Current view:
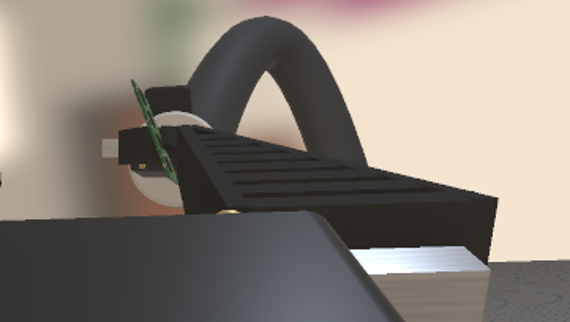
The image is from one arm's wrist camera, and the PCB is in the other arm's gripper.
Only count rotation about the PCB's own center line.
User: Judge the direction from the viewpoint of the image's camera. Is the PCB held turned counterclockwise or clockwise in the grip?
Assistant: counterclockwise
